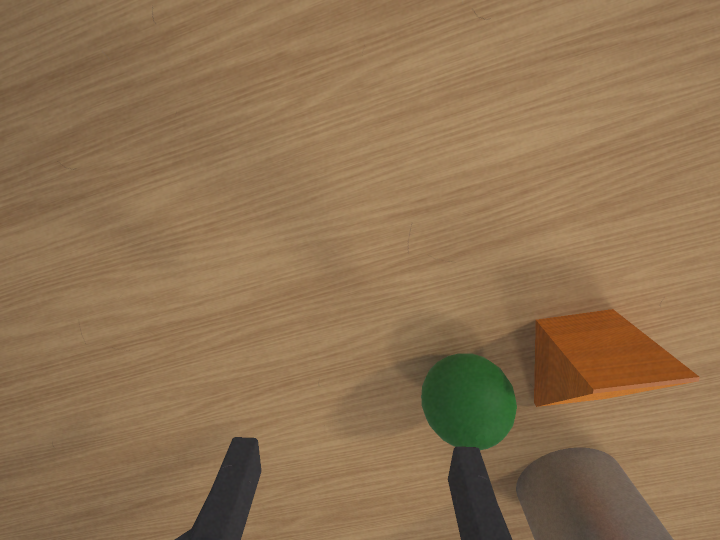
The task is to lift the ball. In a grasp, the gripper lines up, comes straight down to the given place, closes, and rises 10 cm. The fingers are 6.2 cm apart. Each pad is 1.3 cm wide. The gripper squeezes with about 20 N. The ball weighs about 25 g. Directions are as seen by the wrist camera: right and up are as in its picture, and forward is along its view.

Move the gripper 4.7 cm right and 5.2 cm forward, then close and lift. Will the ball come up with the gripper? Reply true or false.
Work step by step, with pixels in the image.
Open fingertips: (390, 397) and (521, 403)
Their height above the table: 2.3 cm
Way in: clear.
The fingers overlap it by 2.0 cm from their tips.
Width at the pads: 4.2 cm
Once gripped, the pads press on it about 10° from head-on.
Weight: about 25 g
Center of mass: (467, 399), 0.1 cm horizontally from the middle of where it's gripped
The pads can hold that.
Answer: true

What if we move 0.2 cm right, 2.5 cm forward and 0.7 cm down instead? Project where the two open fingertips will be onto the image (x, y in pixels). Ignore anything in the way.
(283, 438) and (439, 445)

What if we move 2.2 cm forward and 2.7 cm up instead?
(276, 356) and (435, 362)

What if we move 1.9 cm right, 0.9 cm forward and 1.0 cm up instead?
(321, 412) and (497, 419)

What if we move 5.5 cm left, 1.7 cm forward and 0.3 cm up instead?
(125, 422) and (290, 429)

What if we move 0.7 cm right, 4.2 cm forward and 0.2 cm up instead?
(303, 399) and (442, 405)

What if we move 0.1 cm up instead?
(260, 452) and (450, 460)

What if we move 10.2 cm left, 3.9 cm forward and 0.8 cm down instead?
(51, 426) and (192, 432)
